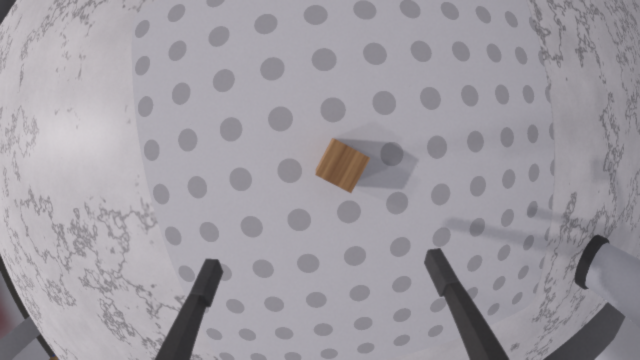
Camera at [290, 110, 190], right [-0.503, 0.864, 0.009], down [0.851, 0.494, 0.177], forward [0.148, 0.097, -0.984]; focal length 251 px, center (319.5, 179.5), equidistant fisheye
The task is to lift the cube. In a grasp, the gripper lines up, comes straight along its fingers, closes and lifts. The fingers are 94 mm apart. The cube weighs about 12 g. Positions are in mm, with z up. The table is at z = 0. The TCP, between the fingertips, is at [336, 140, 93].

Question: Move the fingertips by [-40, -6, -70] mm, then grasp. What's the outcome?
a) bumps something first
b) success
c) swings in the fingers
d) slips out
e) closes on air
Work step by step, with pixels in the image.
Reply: Open fingertips: [274, 164] and [409, 159]
Their height above the table: 22 mm
Way in: clear.
The fingers overlap it by 6 mm from their tips.
Width at the pads: 34 mm
Once gripped, the pads press on it about 10° from head-on.
Weight: about 12 g
Center of mass: [341, 164]
The pads can hold that.
Answer: b

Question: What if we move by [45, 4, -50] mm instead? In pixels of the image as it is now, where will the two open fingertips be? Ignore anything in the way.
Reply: [228, 280] and [361, 278]

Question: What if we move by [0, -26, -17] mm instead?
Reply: [191, 224] and [372, 219]
